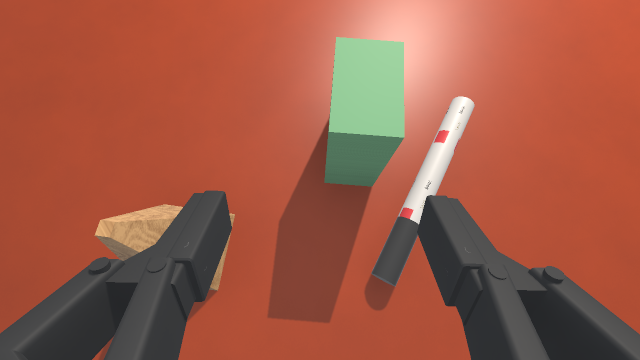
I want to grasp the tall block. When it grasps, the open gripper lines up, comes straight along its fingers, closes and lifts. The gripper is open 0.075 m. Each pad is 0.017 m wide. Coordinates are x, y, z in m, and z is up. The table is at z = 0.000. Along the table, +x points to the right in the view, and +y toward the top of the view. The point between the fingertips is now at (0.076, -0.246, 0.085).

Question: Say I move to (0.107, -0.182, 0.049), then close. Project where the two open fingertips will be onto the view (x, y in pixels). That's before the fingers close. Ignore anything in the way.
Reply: (312, 114) and (443, 116)

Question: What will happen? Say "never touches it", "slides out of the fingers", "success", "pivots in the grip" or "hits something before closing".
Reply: success

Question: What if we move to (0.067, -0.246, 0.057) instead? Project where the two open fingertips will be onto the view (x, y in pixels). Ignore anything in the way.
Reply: (226, 222) and (382, 225)

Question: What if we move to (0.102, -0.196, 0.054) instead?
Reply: (301, 131) and (439, 134)
